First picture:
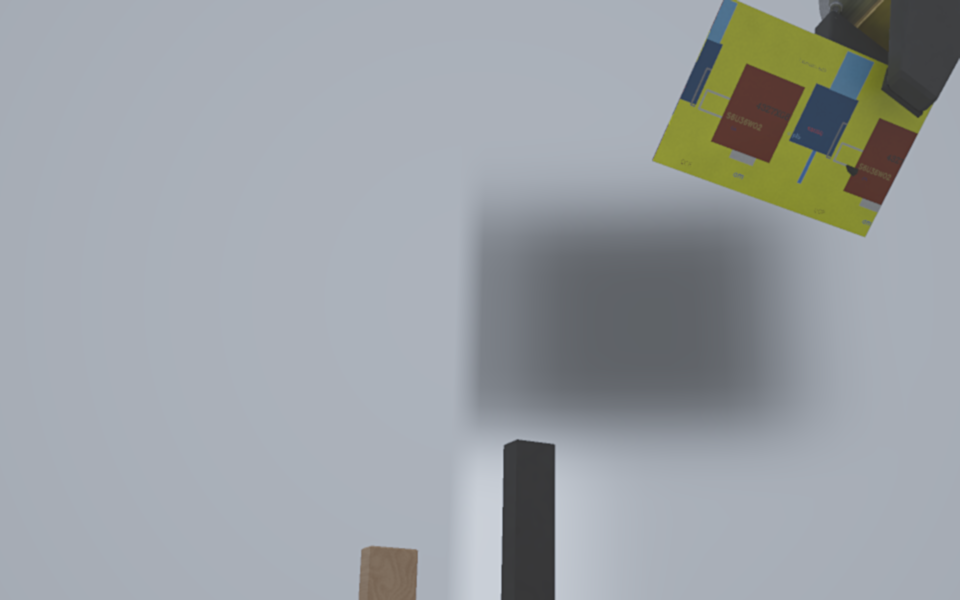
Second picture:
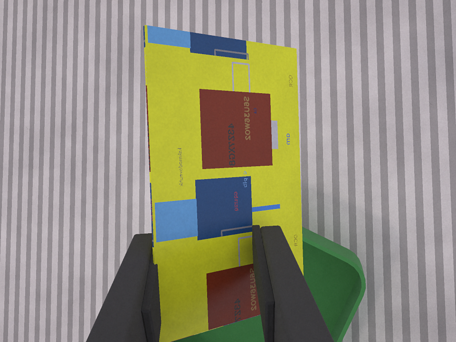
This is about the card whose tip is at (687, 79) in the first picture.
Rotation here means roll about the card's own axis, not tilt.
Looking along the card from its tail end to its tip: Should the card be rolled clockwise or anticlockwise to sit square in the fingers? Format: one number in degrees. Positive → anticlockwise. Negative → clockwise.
+32
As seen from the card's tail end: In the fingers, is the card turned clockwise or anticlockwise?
Clockwise
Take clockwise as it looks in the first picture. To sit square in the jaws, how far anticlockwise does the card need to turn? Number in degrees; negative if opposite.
-32
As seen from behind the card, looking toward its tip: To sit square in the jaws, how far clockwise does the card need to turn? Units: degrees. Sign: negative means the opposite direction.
-32
